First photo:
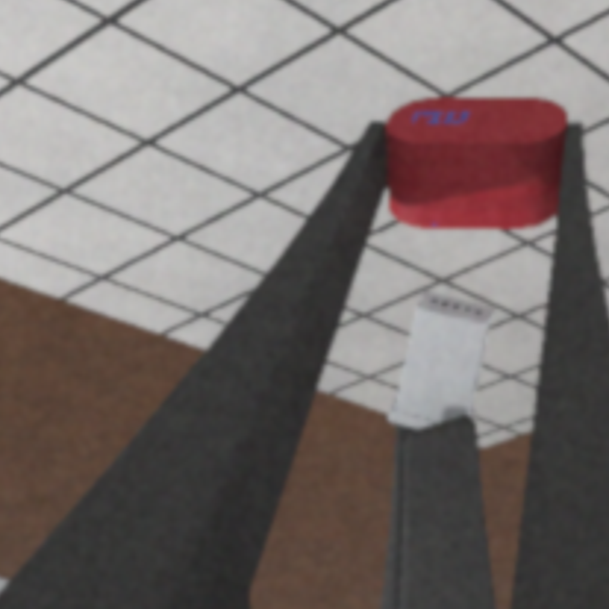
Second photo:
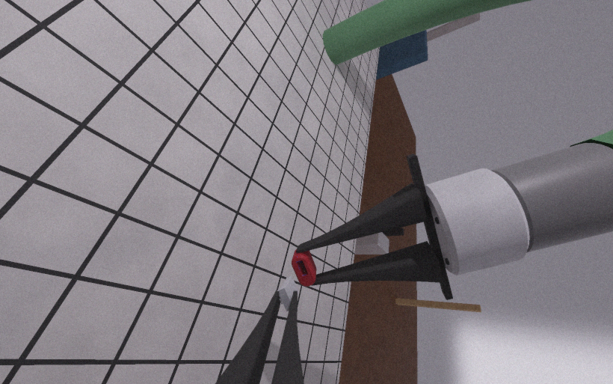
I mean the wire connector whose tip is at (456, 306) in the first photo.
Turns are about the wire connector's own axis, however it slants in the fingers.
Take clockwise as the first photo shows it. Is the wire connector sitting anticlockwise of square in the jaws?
No
